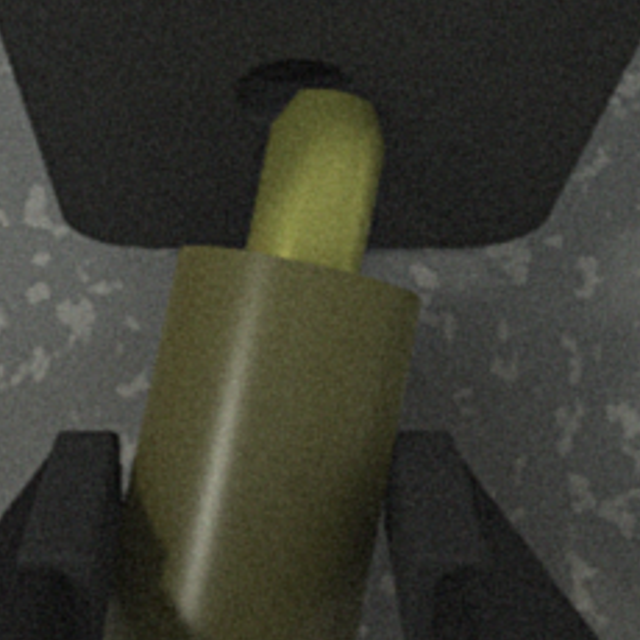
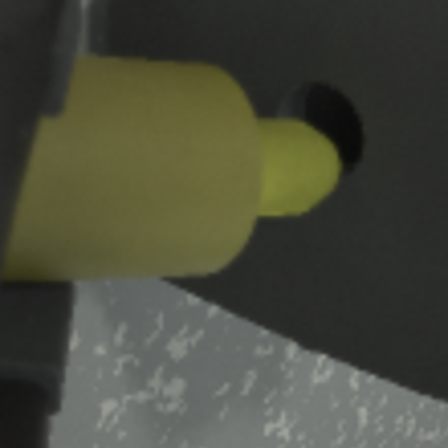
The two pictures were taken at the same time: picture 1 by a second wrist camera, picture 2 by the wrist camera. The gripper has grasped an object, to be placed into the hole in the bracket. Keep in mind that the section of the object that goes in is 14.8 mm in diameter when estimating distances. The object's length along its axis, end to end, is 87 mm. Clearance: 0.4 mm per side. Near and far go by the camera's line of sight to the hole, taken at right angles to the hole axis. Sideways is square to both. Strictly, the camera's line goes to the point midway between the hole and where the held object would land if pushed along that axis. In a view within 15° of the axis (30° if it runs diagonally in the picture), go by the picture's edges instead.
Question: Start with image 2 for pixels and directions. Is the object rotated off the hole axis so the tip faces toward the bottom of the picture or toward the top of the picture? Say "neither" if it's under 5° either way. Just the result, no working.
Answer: down
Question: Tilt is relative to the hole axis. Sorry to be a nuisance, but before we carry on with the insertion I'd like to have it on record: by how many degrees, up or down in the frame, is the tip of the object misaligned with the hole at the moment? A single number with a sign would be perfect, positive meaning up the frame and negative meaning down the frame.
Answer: -20°
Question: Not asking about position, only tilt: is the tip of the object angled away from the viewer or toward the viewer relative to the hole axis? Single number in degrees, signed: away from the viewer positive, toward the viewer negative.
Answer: -6
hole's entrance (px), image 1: [295, 95]
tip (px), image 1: [335, 101]
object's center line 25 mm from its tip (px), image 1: [296, 291]
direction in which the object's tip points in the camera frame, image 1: [0.21, -0.97, 0.12]
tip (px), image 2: [317, 166]
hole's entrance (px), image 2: [319, 131]
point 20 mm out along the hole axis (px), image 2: [239, 170]
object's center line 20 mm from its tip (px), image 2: [212, 169]
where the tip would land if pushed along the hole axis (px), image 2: [324, 162]
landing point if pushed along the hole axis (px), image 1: [335, 89]
